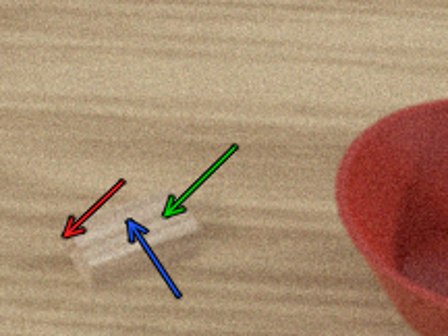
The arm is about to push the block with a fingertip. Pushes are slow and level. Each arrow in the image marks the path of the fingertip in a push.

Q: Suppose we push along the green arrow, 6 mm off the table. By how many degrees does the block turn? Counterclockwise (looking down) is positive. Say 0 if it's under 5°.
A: 0
